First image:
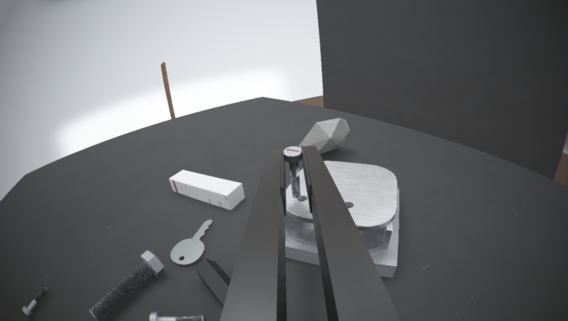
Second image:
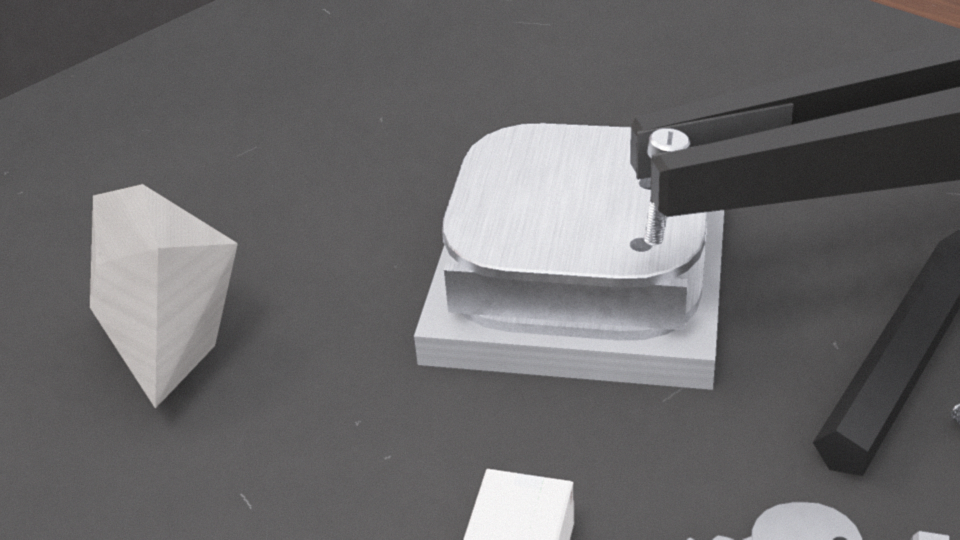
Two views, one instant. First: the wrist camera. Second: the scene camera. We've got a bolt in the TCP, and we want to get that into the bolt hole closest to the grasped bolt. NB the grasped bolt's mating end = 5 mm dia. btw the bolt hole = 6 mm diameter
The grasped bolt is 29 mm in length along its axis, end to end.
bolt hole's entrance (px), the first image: (302, 198)
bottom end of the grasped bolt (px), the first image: (296, 196)
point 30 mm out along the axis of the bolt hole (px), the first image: (298, 150)
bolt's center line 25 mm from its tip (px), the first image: (293, 158)
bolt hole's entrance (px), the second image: (641, 244)
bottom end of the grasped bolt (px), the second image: (653, 239)
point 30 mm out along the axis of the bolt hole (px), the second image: (643, 144)
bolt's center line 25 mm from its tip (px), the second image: (667, 154)
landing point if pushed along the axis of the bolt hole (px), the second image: (653, 250)
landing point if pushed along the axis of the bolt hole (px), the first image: (297, 200)
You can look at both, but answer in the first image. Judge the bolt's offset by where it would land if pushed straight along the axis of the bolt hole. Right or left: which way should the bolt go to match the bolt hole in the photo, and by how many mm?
Right, 3.2 mm
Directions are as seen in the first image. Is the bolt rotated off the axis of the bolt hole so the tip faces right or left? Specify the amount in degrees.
0°
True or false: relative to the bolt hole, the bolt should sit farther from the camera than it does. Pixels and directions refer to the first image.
True
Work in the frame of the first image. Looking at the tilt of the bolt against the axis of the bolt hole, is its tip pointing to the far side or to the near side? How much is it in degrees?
far side, 7°
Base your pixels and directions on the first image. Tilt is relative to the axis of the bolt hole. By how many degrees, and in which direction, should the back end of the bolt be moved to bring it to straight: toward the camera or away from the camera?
7°, away from the camera
